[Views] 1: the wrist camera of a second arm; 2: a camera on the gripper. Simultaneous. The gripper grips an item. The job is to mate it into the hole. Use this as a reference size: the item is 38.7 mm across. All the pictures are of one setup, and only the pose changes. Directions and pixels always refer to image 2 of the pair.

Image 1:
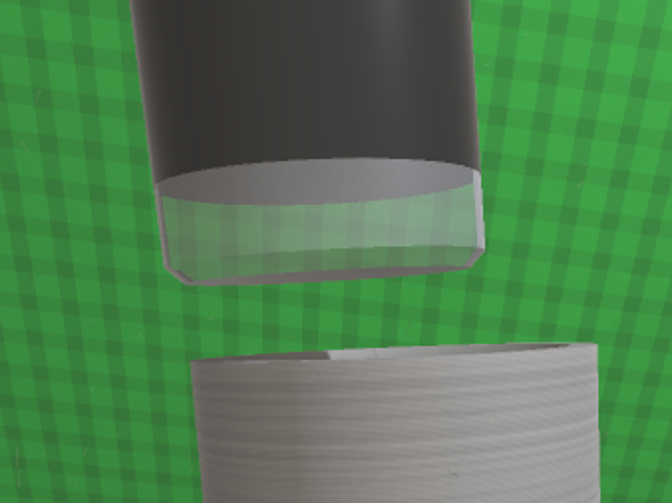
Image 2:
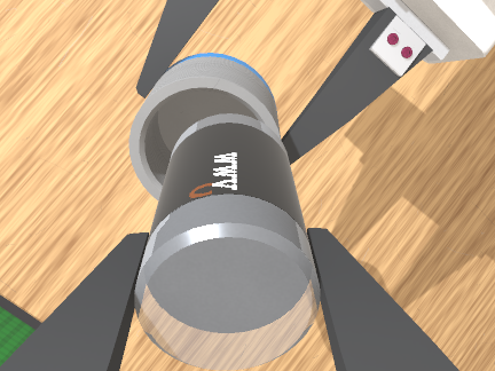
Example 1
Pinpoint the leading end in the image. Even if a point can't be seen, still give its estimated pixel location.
(230, 168)

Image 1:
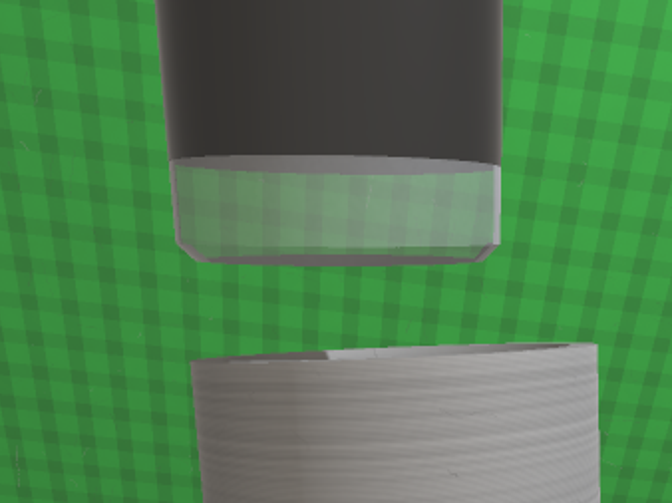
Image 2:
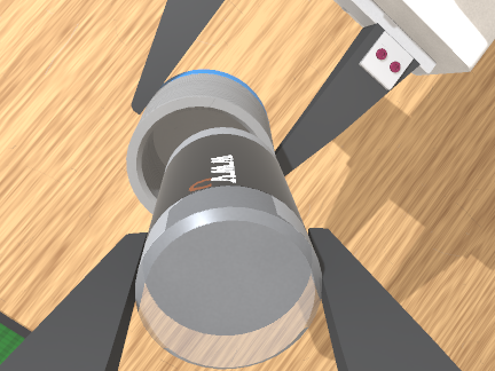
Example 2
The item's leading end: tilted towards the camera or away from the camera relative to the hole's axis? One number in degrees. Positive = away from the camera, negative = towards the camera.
+6
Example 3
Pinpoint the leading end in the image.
(224, 183)
